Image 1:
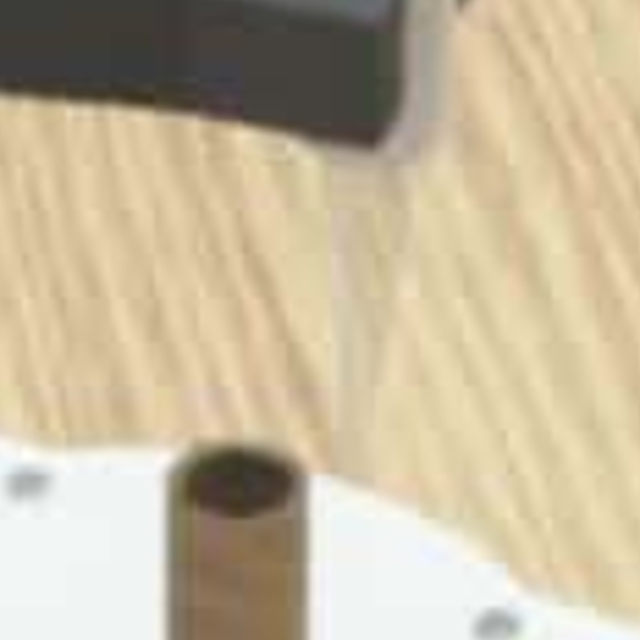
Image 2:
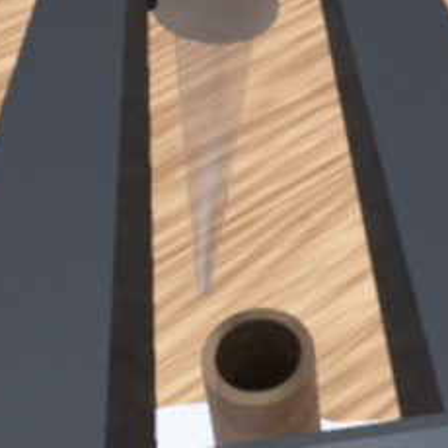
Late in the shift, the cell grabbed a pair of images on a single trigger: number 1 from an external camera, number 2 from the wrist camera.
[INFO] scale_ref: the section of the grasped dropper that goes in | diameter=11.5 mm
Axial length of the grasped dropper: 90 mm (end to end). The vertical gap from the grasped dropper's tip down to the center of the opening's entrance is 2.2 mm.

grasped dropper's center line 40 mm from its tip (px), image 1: [366, 187]
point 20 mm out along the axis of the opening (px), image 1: [238, 336]
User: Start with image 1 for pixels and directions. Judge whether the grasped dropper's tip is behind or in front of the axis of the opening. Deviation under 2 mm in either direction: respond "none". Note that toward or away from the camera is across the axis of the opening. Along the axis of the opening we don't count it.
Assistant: behind
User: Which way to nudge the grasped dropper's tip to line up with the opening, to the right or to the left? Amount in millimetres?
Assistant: left, 12.9 mm
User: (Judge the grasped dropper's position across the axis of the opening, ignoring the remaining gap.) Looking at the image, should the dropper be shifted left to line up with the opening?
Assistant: Yes
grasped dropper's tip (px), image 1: [355, 451]
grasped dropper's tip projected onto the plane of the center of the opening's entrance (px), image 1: [355, 467]
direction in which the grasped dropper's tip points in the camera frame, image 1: [0.01, 0.76, 0.64]
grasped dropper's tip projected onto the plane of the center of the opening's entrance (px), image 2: [205, 299]
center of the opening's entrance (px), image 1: [237, 483]
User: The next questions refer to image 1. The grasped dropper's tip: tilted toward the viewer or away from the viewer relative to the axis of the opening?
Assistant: away
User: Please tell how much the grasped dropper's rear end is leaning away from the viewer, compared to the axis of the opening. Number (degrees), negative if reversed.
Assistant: -8.7
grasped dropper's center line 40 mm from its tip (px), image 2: [212, 70]
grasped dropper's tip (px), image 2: [203, 289]
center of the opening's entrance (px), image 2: [257, 354]
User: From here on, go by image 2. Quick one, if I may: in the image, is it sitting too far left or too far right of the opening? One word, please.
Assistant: left
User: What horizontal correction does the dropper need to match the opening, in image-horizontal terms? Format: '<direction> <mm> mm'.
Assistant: right 6.5 mm
